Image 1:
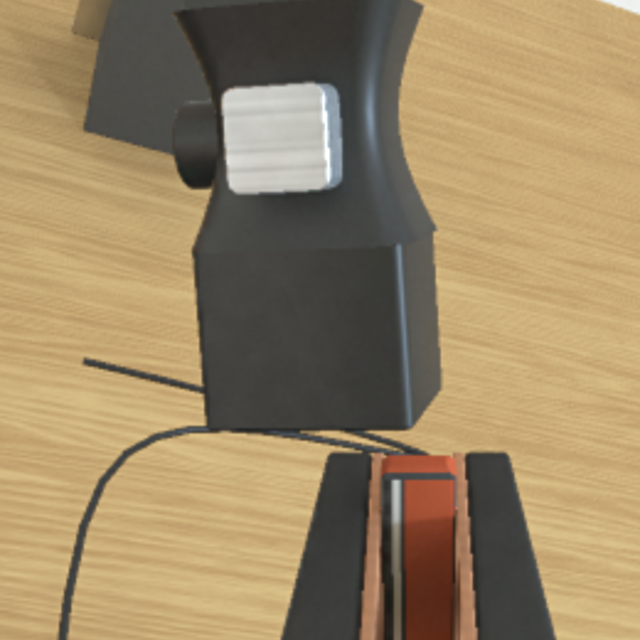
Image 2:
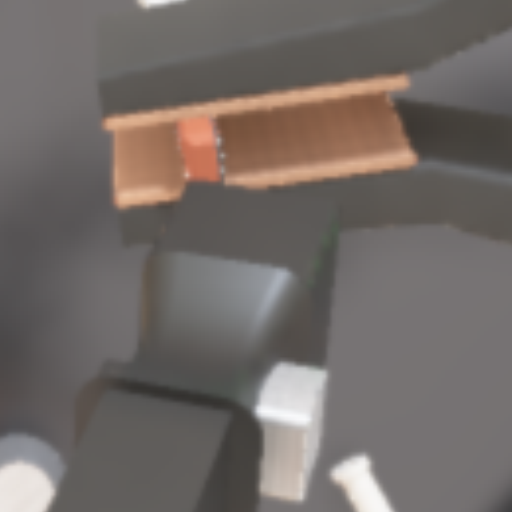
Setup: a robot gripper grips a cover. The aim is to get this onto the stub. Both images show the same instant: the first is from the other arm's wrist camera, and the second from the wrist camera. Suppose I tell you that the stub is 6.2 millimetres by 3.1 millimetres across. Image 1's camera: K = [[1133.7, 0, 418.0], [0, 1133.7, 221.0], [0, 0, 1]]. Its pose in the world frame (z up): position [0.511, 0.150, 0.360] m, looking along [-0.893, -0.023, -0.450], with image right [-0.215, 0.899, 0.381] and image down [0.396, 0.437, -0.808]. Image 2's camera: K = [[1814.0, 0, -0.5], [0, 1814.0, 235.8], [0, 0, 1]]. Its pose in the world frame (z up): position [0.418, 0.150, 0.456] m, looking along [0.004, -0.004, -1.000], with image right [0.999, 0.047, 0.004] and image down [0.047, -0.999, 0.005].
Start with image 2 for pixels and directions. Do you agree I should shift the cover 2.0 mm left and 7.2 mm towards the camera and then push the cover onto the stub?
No. Tilt the cover's back end 19.3° right, pivoting on its leading end. Twist it 10.8° counterclockwise, as seen from its back end. Then make that move, and guide it straight on.

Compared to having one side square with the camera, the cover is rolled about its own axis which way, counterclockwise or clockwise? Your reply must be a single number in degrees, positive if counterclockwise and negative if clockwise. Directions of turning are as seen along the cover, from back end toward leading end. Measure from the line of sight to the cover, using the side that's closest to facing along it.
15.7

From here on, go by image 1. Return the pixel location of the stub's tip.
x=418, y=460

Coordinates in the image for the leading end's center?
x=329, y=409

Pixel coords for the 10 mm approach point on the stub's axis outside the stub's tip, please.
x=418, y=355

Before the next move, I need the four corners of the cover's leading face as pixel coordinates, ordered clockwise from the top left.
x=202, y=433, x=259, y=391, x=444, y=388, x=413, y=432

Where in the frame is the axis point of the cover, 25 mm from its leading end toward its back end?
x=307, y=86

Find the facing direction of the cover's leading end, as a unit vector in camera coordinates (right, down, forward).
[0.06, 0.99, 0.08]

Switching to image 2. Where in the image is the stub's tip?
x=205, y=170

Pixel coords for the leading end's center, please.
x=257, y=271

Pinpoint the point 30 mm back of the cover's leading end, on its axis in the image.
x=167, y=484

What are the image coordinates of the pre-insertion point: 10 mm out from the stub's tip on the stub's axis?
x=216, y=215

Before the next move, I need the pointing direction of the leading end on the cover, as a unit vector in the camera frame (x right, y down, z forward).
[0.32, -0.48, 0.82]

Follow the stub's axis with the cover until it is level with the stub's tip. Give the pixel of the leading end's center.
x=248, y=238

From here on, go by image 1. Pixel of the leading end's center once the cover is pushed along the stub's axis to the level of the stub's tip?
x=332, y=482
